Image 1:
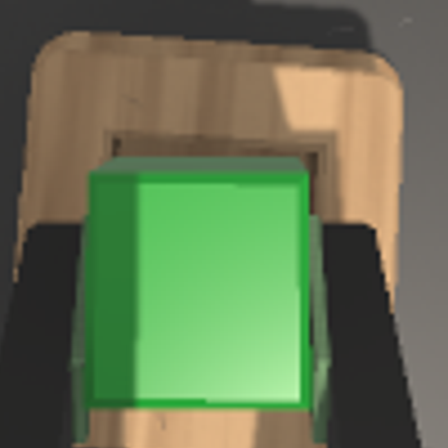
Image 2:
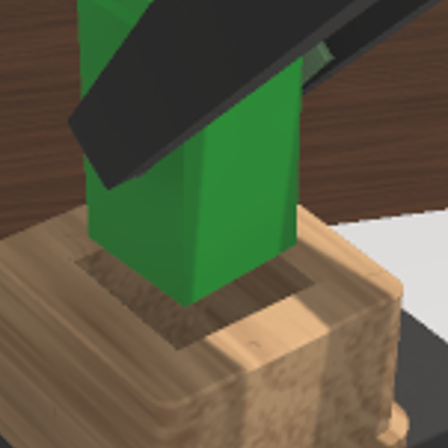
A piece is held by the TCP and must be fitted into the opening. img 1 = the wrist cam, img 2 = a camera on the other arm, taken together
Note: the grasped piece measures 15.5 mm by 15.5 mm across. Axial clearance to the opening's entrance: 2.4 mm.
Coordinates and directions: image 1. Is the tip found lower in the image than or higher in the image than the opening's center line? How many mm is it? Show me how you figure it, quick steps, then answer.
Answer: Tip at (207, 249), opening at (207, 253)
Gap along the axis ≈ 2.4 mm
Pushed straight in, it lands at (207, 247)
Its miss has a component of 6.6 px toward the top of the picture
Scale that way ≈ 12.09 px/mm
Offset = 6.6 / 12.09 = 0.5 mm
Answer: 0.5 mm higher
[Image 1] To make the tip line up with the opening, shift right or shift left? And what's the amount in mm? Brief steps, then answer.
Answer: Tip at (207, 249), opening at (207, 253)
Gap along the axis ≈ 2.4 mm
Pushed straight in, it lands at (207, 247)
Its miss has a component of 0.1 px left
Scale that way ≈ 11.51 px/mm
Offset = 0.1 / 11.51 = 0.0 mm
Answer: 0.0 mm
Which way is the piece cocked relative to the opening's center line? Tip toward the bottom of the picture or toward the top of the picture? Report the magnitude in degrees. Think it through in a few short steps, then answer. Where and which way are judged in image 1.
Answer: Tip at (207, 249)
30 mm back along its center line: (197, 288)
If it were straight, that would be at (208, 288)
The difference has a component of 0.8 px toward the top of the picture
At about 15.16 px/mm, that's 0.8 / 15.16 = 0.1 mm
Its tail end leans asin(0.1 / 30) = 0° that way
Answer: 0°
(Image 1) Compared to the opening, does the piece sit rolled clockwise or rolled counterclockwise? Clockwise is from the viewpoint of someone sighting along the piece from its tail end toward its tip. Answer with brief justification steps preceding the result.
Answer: Across its tip, its midline runs from (126, 249) to (289, 249)
Matched to the opening, that would run from (126, 243) to (289, 255)
So it's rolled about 4° counterclockwise
Answer: Counterclockwise
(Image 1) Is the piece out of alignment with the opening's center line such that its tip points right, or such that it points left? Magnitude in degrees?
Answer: 1° right
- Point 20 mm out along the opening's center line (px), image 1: (208, 278)
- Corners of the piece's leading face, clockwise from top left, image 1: (127, 164), (289, 165), (290, 336), (125, 336)
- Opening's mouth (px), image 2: (195, 266)
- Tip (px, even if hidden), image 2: (192, 246)
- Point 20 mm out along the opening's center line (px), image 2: (198, 109)
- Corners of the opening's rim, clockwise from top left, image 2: (74, 255), (210, 195), (316, 278), (178, 344)
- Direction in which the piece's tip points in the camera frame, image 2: [-0.02, 0.78, 0.63]
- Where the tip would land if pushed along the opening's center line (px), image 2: (191, 264)
